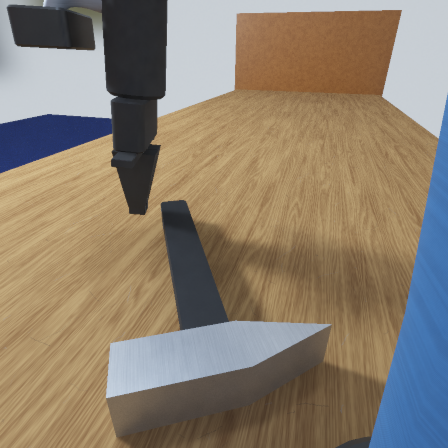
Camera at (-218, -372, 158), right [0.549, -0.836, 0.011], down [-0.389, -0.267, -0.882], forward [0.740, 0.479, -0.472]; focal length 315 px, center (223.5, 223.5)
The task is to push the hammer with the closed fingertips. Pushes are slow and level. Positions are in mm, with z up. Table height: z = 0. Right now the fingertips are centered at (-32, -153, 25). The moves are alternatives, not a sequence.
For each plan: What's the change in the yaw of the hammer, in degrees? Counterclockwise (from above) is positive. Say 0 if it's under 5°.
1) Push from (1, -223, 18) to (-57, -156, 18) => 26
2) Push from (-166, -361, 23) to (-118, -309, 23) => 11
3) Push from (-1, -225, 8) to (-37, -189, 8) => 15
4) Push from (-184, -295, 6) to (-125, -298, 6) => -11
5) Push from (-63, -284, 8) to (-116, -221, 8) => 49
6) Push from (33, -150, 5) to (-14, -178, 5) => 0
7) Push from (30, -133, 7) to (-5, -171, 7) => 0
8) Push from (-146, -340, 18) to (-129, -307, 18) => 0
